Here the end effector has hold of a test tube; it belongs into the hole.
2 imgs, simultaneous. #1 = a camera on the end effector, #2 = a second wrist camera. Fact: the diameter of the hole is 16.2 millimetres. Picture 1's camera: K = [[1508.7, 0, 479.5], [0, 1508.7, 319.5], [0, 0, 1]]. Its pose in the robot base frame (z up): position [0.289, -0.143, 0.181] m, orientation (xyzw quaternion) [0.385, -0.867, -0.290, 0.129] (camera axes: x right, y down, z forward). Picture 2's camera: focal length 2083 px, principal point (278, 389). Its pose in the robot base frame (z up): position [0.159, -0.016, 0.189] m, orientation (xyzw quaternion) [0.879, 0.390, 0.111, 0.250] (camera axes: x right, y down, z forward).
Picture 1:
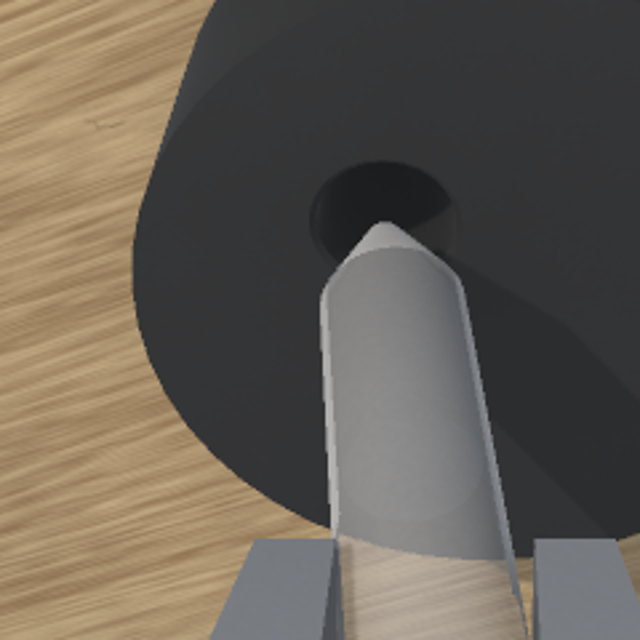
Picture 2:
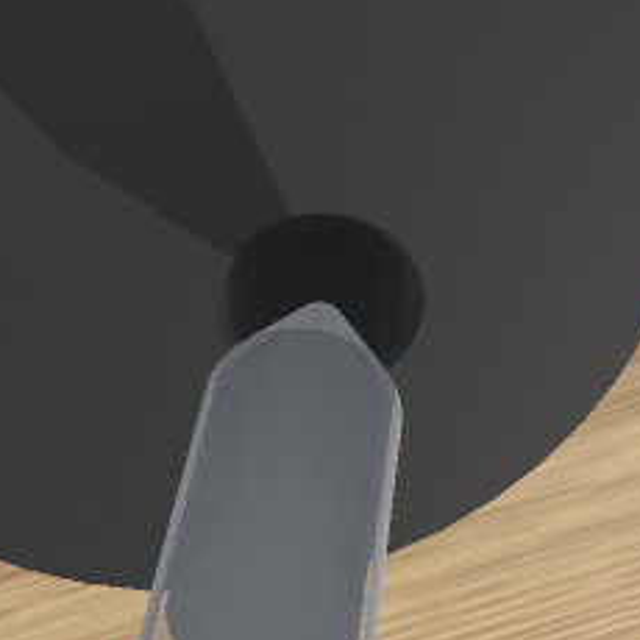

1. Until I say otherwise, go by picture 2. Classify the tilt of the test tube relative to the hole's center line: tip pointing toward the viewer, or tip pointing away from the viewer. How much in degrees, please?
toward, 0.5 degrees

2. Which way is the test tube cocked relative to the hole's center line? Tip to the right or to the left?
right

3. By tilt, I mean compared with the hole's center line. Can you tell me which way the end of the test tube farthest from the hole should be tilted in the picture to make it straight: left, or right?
Right
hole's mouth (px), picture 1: (385, 225)
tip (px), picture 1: (384, 236)
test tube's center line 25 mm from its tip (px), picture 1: (400, 372)
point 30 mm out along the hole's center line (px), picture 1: (370, 392)
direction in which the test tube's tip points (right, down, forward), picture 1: [-0.12, -0.59, 0.80]
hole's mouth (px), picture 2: (319, 303)
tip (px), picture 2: (320, 322)
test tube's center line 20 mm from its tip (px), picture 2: (294, 456)
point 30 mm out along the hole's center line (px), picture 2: (326, 507)
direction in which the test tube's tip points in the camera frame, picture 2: [0.12, -0.53, 0.84]
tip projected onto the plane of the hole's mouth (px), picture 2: (319, 306)
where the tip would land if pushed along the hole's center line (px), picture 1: (385, 223)
